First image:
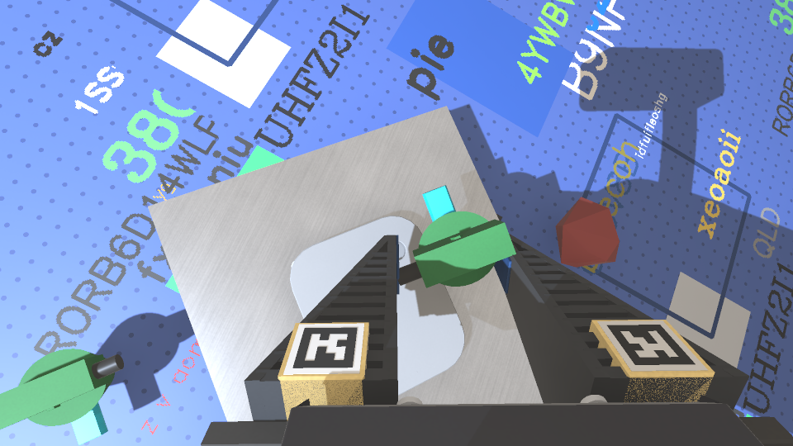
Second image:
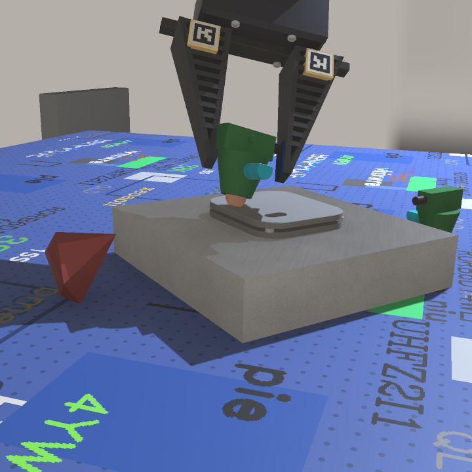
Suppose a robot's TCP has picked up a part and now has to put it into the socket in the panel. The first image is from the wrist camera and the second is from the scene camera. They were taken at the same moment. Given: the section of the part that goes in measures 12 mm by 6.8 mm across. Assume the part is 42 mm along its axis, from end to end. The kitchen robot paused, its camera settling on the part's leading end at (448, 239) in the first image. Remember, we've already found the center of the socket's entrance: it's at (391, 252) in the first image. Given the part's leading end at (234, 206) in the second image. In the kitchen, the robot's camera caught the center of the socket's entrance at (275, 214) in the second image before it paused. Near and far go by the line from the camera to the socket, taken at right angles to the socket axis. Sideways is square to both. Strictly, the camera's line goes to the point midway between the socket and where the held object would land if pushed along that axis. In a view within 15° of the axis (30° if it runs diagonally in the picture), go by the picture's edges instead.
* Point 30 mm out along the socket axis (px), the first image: (406, 244)
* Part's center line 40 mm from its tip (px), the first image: (464, 254)
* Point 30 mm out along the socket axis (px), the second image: (277, 161)
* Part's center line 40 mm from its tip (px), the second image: (246, 133)
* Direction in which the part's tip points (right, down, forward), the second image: [-0.17, 0.99, -0.02]
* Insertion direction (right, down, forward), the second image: [-0.02, 0.96, 0.28]
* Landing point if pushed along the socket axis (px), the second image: (234, 218)
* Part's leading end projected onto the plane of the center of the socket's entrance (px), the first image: (443, 241)

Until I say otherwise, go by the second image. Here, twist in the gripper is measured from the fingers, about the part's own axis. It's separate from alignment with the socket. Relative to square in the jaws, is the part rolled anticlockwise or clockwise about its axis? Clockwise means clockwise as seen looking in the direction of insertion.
Anticlockwise

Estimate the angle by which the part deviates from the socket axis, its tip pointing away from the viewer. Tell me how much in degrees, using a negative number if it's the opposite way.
-17.5

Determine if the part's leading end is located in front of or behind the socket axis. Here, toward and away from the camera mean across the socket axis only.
In front

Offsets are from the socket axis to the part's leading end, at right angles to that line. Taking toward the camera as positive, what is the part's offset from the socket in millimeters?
10.1 mm
